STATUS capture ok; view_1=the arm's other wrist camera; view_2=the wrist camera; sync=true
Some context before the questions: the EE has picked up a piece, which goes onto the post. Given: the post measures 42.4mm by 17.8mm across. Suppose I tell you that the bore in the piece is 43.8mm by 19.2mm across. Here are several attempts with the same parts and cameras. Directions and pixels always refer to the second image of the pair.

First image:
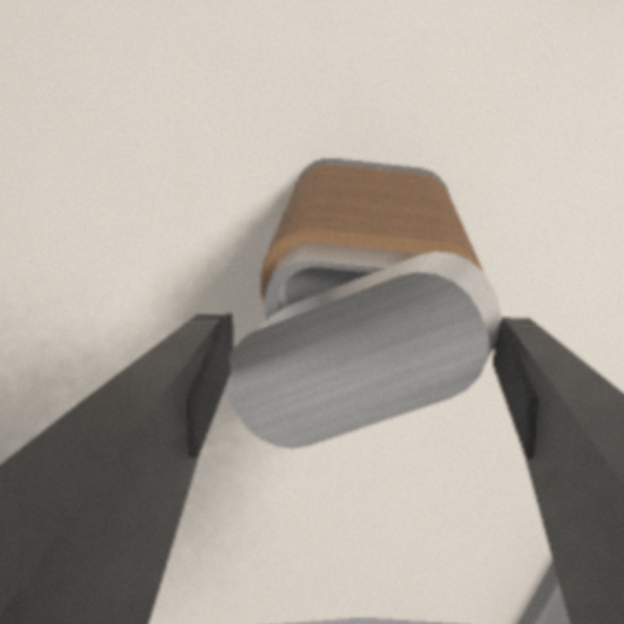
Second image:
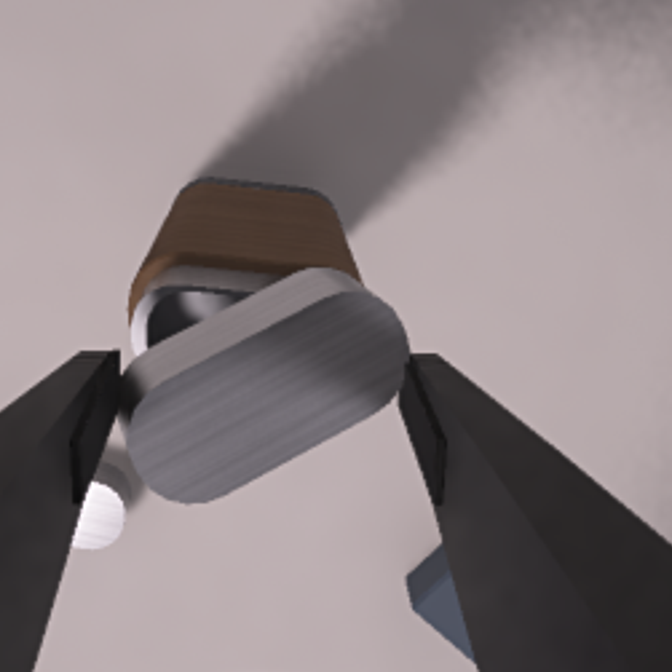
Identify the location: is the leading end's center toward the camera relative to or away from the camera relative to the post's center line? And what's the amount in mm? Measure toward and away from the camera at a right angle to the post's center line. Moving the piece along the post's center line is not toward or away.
0.0 mm
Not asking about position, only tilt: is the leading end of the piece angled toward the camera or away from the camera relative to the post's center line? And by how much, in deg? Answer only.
1° toward
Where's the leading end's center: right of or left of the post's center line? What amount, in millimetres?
0.1 mm left
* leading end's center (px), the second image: (248, 365)
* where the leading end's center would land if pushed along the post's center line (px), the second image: (249, 340)
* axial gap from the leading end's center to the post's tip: 14.7 mm

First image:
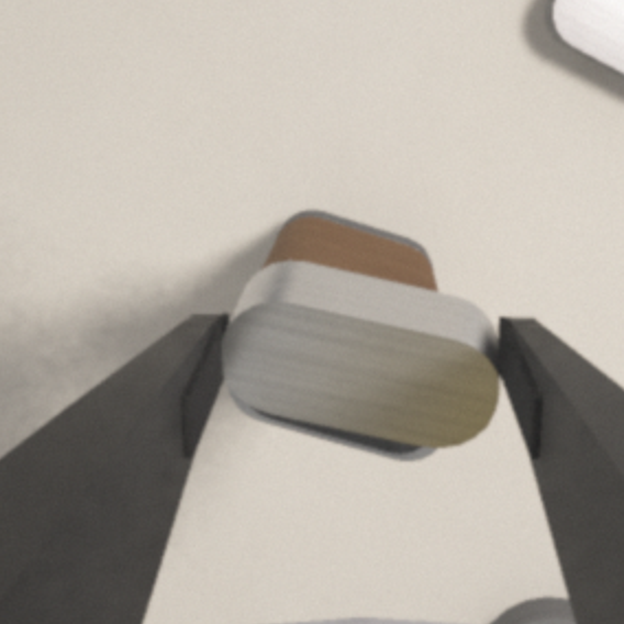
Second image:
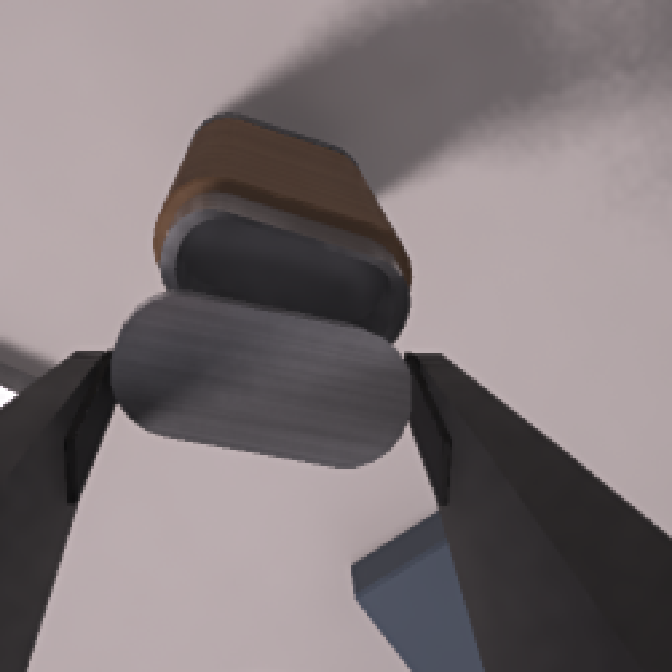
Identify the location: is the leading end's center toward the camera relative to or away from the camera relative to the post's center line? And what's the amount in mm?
13.6 mm away
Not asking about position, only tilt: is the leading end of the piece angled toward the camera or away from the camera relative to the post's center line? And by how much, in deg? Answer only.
12° away
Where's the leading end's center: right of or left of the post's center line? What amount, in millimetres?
5.6 mm left
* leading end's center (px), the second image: (256, 370)
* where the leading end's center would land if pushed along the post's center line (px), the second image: (256, 364)
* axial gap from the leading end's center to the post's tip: 3.1 mm

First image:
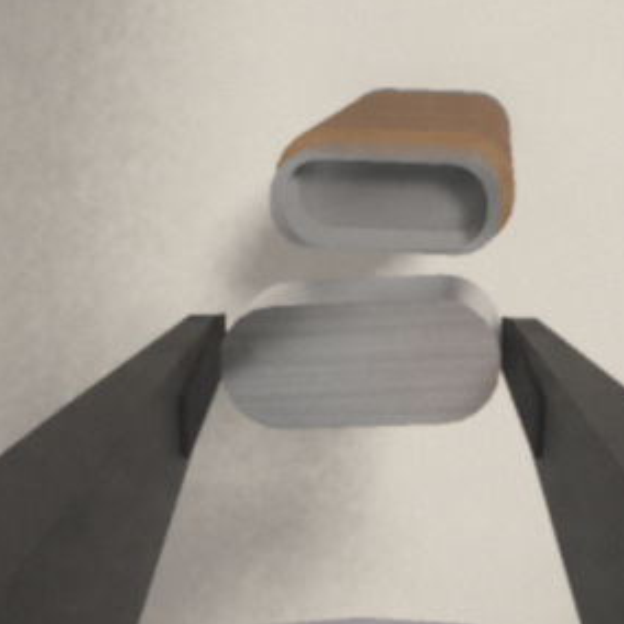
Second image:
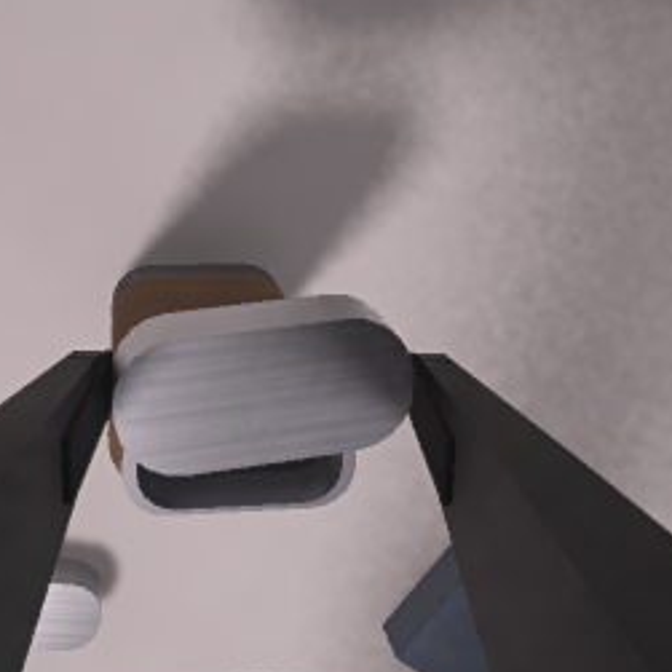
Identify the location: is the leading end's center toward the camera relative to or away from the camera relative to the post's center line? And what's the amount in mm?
20.8 mm toward
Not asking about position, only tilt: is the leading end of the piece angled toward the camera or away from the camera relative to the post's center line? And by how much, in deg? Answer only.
0°
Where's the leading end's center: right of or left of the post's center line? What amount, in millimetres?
7.4 mm right
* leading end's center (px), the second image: (254, 365)
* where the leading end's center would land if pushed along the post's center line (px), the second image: (248, 349)
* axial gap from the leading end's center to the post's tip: 9.2 mm

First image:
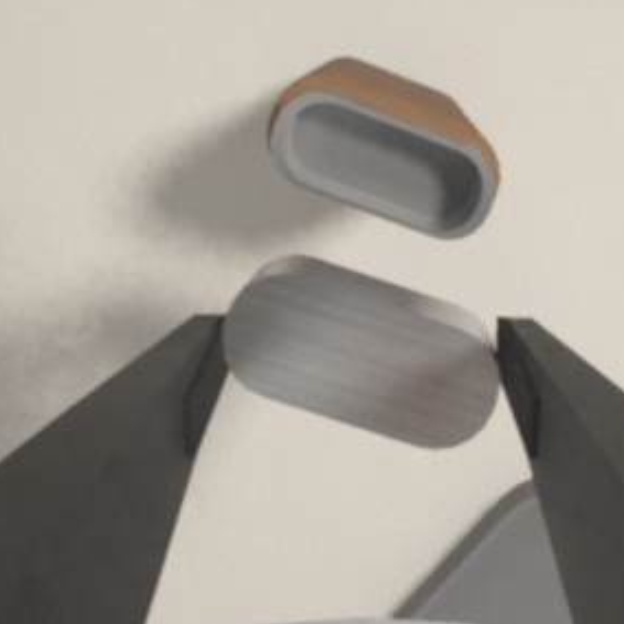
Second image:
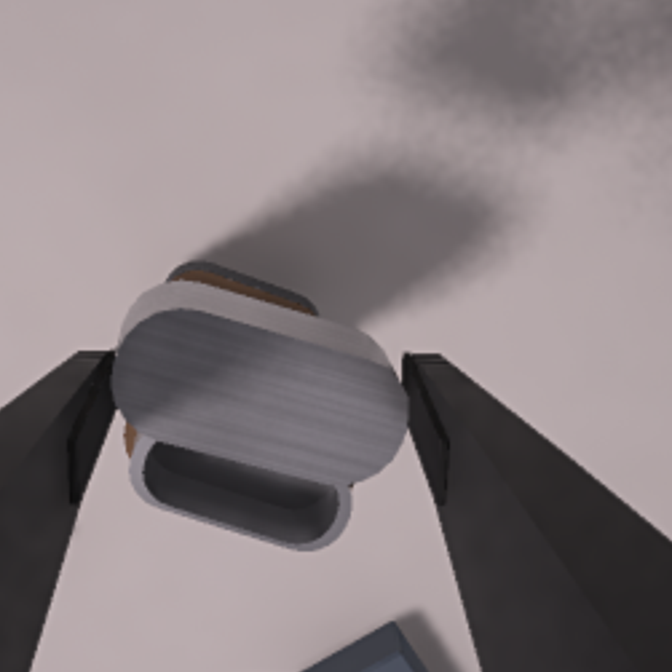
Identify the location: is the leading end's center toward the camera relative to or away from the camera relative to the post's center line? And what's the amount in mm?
28.3 mm toward
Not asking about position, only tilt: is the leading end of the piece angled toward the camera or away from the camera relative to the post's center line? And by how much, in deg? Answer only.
1° toward
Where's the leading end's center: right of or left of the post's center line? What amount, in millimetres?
3.2 mm right
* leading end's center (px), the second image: (257, 365)
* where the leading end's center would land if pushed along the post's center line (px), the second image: (256, 342)
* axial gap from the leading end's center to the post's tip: 12.4 mm

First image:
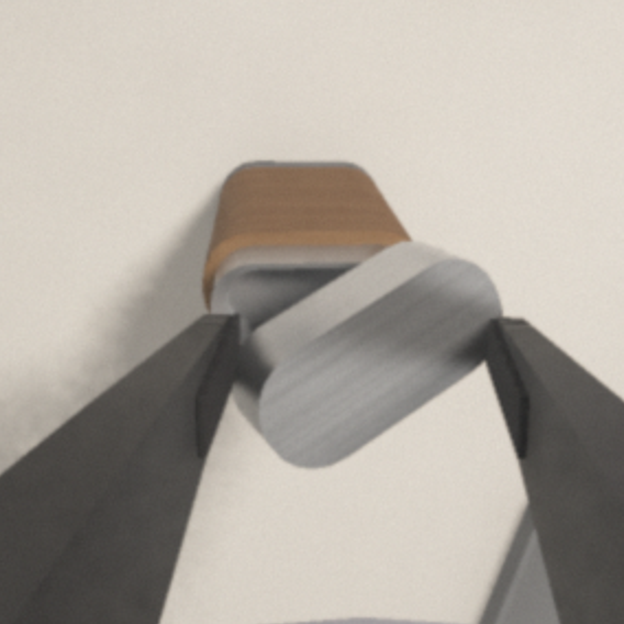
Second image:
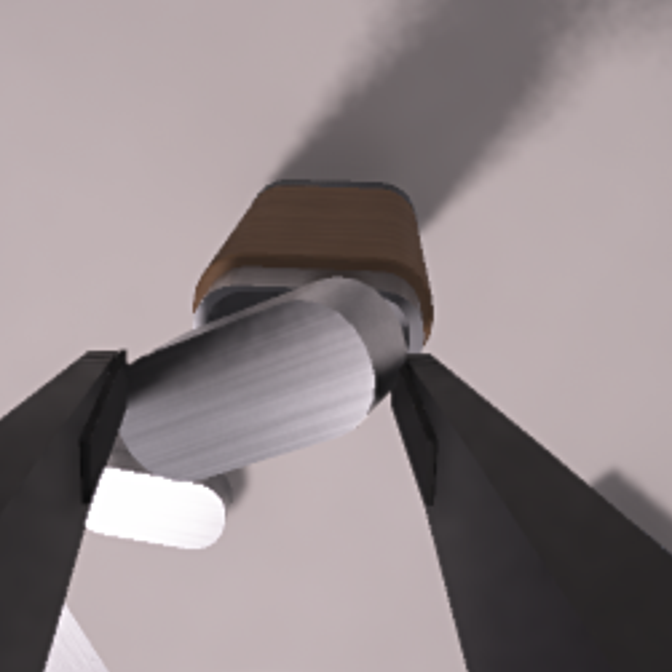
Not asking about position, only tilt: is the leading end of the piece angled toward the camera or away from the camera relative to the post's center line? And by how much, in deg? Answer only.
5° toward
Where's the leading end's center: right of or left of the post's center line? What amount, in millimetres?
3.7 mm left
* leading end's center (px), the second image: (277, 366)
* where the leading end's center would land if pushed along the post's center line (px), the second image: (287, 334)
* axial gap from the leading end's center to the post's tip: 18.8 mm
